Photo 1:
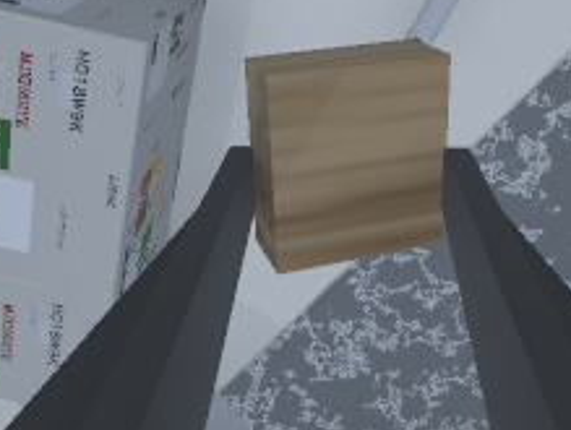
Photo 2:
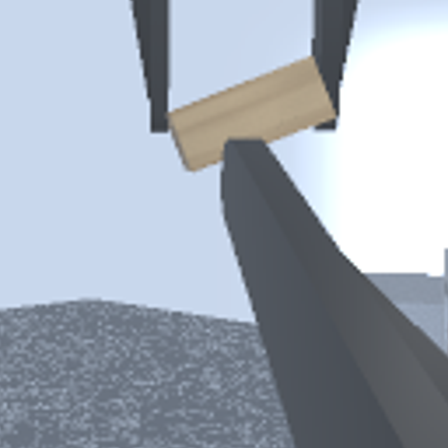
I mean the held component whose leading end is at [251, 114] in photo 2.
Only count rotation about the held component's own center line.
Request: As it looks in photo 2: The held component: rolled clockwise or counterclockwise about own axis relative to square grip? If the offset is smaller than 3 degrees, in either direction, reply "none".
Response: counterclockwise
